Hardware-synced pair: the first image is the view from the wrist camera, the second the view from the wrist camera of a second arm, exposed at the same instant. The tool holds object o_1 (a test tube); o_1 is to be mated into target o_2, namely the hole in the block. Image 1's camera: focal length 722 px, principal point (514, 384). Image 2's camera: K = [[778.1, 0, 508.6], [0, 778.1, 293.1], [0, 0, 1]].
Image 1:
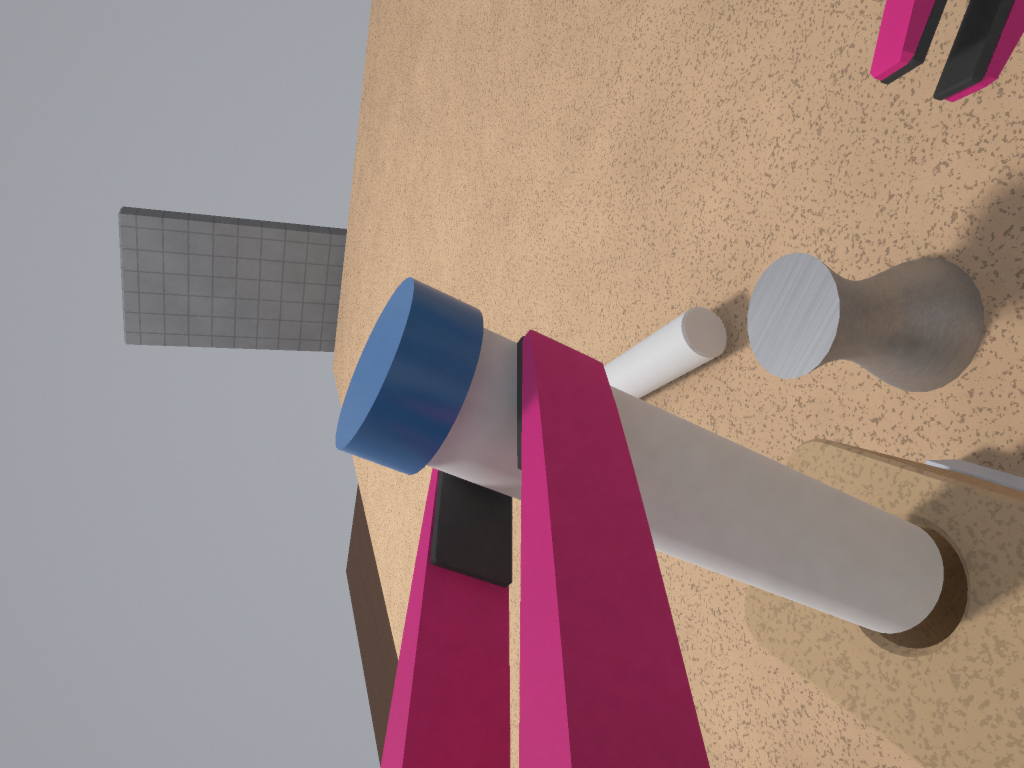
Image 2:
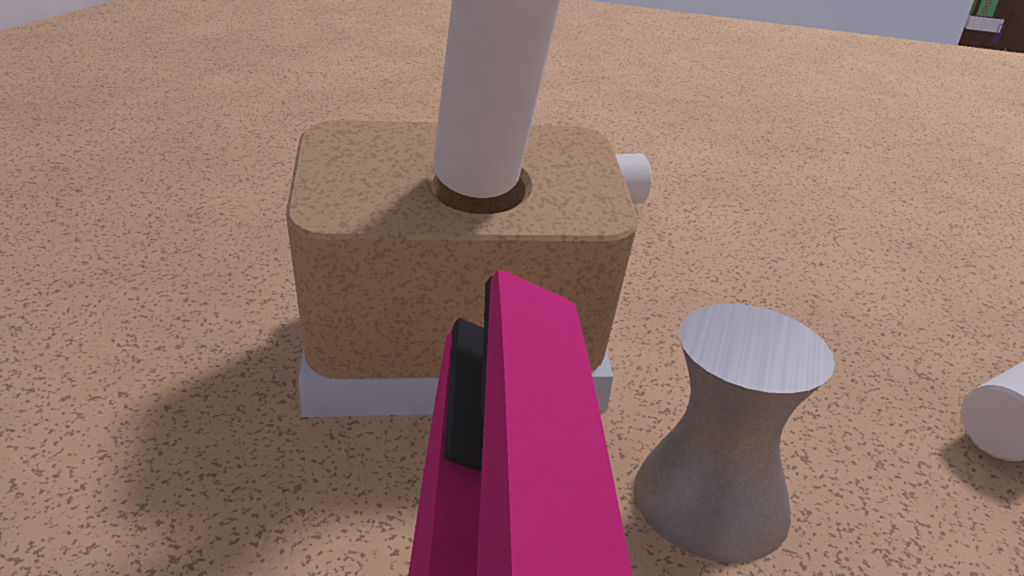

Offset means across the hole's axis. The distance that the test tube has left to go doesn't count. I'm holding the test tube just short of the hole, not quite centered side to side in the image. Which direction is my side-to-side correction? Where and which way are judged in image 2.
Rightward.
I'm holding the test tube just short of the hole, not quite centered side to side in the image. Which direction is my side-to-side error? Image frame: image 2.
Leftward.
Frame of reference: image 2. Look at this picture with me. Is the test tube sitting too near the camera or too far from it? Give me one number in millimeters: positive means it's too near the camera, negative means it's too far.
+1.8 mm
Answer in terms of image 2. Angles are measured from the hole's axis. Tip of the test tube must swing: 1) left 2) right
2
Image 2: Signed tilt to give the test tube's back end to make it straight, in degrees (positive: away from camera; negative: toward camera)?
+9°
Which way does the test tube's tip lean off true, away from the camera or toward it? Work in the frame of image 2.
Away
